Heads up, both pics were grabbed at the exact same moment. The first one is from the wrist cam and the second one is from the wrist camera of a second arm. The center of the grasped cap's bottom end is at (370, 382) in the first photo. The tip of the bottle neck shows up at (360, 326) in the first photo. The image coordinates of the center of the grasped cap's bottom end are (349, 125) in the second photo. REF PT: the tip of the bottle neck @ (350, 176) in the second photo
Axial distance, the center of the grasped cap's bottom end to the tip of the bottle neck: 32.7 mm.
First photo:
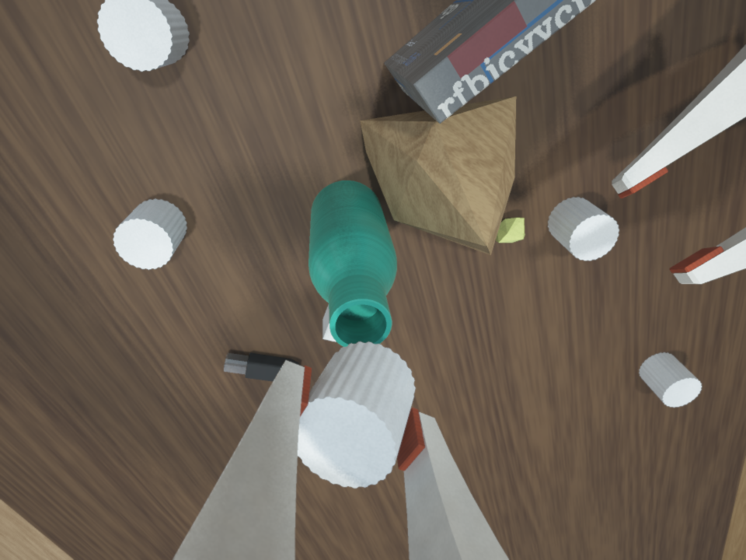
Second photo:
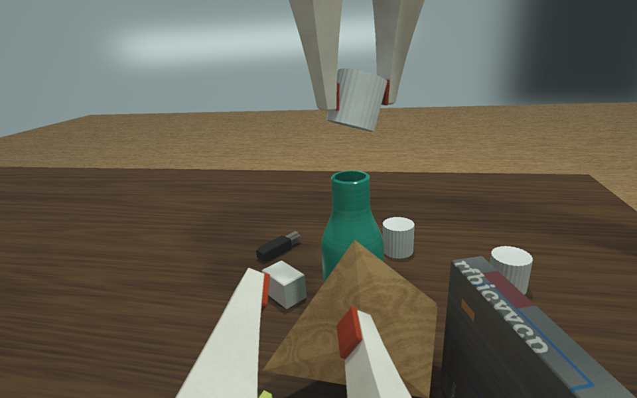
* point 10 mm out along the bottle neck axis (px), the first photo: (363, 341)
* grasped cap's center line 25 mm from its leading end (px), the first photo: (347, 432)
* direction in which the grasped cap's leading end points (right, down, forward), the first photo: [0.25, -0.35, 0.90]
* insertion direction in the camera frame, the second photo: [0.06, 0.92, 0.39]
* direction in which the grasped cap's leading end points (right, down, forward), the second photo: [-0.24, 0.96, 0.16]
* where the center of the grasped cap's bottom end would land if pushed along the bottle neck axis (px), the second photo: (351, 176)
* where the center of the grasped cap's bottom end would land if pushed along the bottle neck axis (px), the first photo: (362, 324)
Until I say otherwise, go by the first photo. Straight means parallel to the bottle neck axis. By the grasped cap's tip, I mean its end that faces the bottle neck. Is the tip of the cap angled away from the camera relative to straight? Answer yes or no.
yes
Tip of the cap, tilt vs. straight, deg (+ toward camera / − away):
-11°
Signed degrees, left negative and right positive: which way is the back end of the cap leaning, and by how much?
-19°
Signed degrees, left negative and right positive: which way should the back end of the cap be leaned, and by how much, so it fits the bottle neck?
+19°
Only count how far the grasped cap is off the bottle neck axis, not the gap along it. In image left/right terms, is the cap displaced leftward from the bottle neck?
No
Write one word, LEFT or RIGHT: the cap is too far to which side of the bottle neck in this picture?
RIGHT
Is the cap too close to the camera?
Yes.
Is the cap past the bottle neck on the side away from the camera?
No
